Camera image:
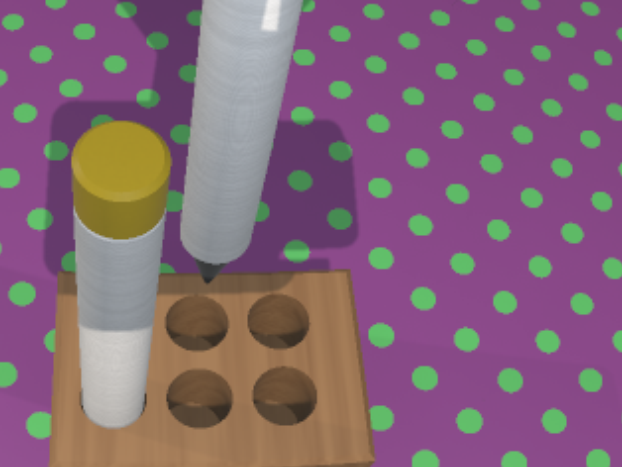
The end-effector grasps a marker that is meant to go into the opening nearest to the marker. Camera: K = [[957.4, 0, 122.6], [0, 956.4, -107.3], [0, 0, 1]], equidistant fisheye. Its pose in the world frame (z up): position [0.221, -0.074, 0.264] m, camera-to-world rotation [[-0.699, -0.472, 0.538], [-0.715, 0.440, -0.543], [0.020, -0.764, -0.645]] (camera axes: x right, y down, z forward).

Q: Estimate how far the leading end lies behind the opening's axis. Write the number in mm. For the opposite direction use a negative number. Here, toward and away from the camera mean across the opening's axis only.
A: -2

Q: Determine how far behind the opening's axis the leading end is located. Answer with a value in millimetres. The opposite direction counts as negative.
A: -2

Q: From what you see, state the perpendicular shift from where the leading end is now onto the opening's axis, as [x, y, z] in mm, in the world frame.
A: [1.1, -1.1, 0.0]

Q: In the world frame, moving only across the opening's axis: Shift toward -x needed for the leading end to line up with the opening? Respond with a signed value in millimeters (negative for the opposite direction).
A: -1

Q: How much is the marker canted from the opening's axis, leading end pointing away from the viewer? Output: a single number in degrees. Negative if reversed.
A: 1

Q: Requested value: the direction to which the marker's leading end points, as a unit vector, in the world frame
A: [0.00, -0.02, -1.00]

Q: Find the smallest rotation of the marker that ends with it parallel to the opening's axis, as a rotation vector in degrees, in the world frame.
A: [1, 0, 0]

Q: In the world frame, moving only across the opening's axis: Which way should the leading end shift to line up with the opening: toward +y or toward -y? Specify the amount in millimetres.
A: 1 mm -y
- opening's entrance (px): (196, 322)
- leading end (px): (207, 280)
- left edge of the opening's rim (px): (165, 317)
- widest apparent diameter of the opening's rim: 64 px
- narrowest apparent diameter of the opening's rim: 56 px
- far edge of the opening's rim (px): (202, 295)
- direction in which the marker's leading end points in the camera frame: [0.00, 0.76, 0.65]
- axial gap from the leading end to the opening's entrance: 27 mm
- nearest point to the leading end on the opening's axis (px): (206, 274)
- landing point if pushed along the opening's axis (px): (197, 328)
